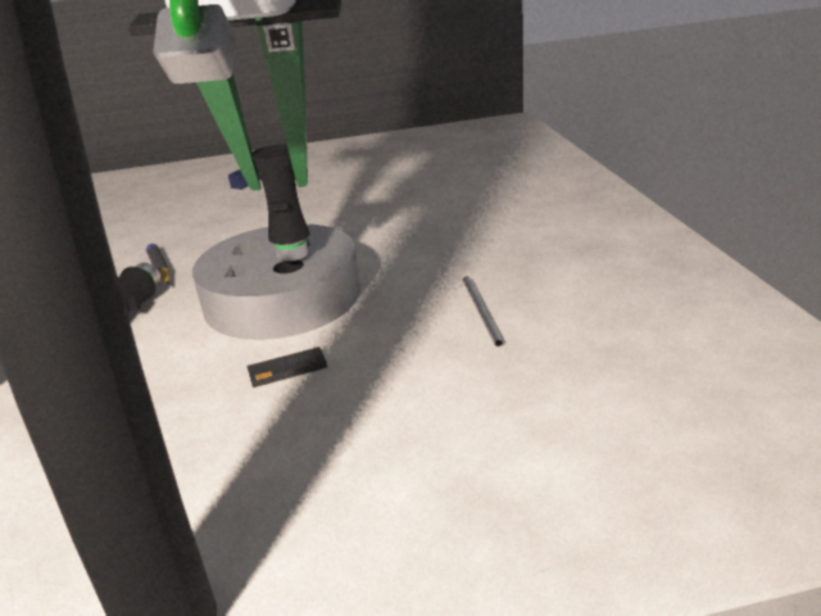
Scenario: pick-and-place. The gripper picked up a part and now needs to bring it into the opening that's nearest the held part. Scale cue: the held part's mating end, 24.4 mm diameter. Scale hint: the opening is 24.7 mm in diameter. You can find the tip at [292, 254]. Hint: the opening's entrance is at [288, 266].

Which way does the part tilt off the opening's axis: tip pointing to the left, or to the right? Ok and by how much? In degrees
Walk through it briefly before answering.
Tip at [292, 254]
50 mm back along its center line: [281, 194]
If it were straight, that would be at [281, 194]
The difference has a component of 0.0 px to the right
At about 1.34 px/mm, that's 0.0 / 1.34 = 0.0 mm
Its upper end leans asin(0.0 / 50) = 0° that way
Final answer: 0 degrees
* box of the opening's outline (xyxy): [272, 259, 304, 273]
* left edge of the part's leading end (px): [278, 257]
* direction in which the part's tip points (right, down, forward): [0.09, 0.86, 0.50]
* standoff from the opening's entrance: 5.6 mm
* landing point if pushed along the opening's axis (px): [293, 260]
